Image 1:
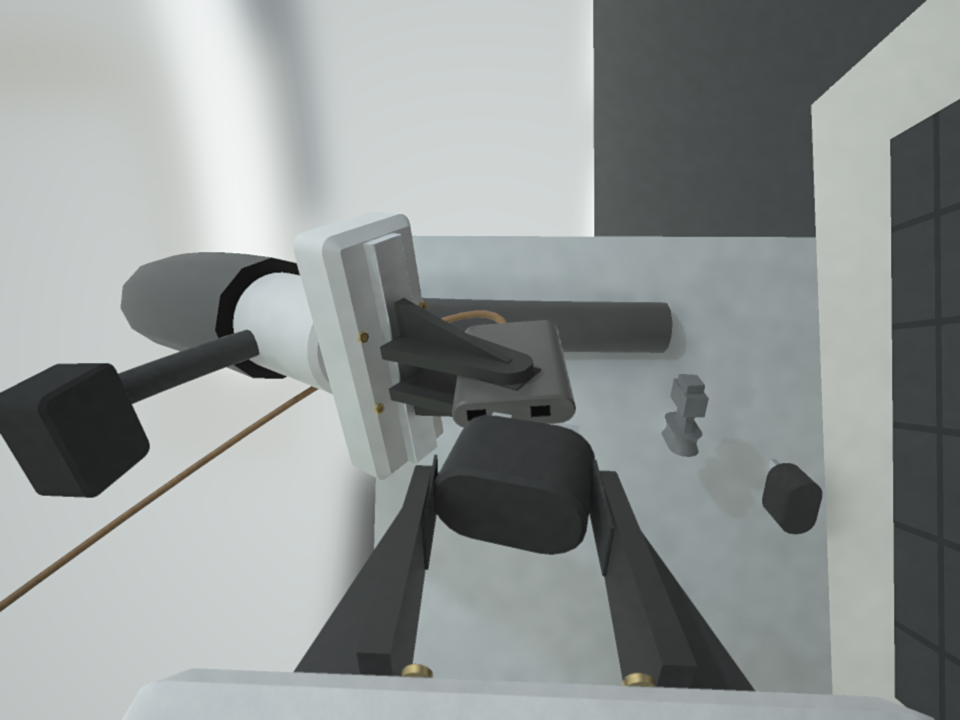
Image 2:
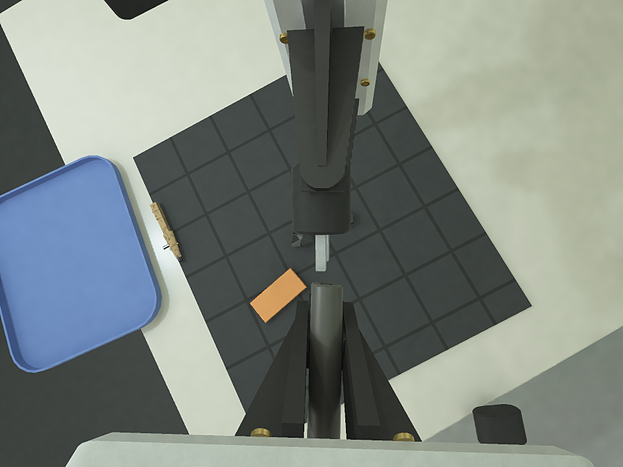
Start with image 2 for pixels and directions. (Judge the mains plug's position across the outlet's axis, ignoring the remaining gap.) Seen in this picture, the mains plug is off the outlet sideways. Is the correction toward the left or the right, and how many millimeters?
Toward the right, 1.1 mm
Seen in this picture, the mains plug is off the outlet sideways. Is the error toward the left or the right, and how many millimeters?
Toward the left, 1.1 mm
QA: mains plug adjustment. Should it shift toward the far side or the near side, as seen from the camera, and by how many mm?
Near side, 8.7 mm
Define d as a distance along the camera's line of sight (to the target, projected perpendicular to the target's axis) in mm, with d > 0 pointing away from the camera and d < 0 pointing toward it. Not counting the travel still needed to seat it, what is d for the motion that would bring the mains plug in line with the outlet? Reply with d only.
-8.7
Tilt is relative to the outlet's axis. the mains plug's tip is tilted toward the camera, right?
no
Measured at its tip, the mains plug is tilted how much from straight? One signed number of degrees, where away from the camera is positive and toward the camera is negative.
+13°
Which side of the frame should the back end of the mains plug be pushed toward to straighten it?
Right
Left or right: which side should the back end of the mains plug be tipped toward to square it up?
Right
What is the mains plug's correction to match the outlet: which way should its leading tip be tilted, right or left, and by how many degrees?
Left, 2 degrees
